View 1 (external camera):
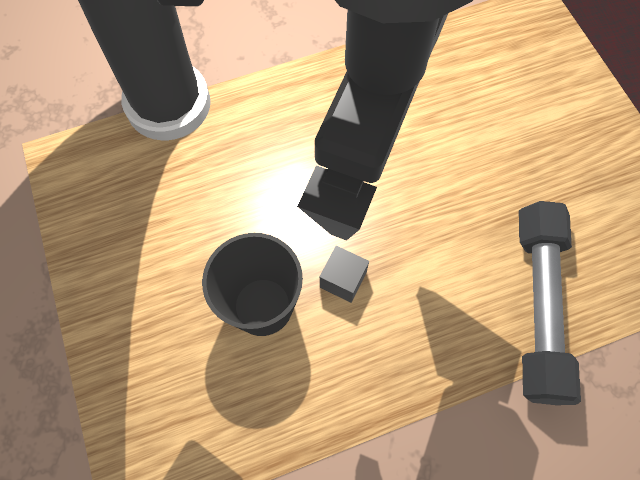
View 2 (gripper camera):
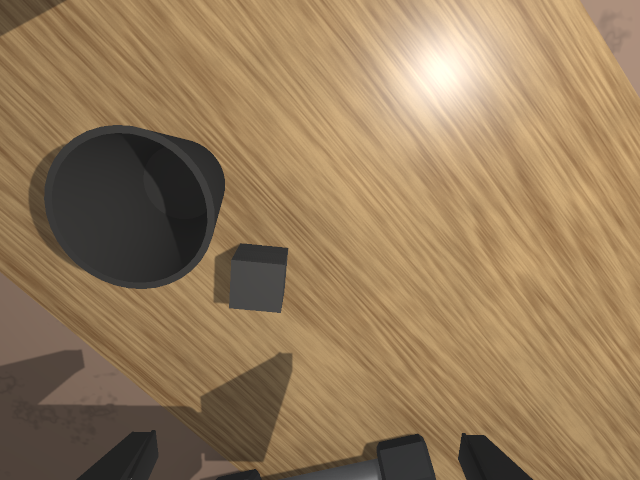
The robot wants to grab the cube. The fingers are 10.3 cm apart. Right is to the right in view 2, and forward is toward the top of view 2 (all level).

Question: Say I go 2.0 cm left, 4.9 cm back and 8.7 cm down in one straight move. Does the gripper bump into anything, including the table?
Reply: No
